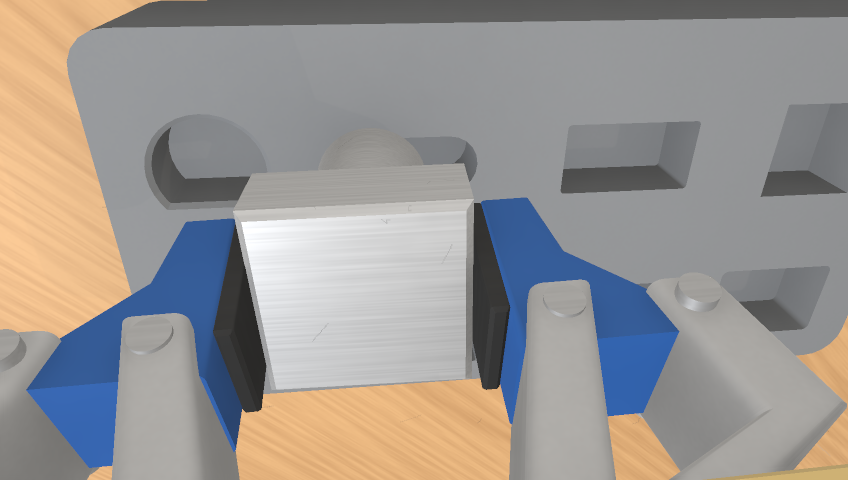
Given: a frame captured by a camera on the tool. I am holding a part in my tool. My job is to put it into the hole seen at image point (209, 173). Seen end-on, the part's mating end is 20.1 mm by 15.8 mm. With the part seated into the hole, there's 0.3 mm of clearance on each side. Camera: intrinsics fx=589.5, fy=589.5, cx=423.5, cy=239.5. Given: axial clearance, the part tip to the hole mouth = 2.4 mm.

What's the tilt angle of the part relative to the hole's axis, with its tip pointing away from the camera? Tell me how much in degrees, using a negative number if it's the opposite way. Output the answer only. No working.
-1.3
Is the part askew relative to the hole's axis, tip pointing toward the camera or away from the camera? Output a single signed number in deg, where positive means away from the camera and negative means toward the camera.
-1.3
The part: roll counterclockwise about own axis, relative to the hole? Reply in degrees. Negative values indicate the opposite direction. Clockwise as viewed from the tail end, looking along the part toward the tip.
2.0
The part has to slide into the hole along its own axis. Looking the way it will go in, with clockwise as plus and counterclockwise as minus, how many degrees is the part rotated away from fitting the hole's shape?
-2.0°
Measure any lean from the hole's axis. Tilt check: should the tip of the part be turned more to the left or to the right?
left
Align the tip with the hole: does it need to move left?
yes
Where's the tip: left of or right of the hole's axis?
right
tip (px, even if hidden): [372, 177]
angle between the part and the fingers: 12.8°
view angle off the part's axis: 23.7°
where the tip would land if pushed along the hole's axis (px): [371, 173]
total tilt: 3.3°
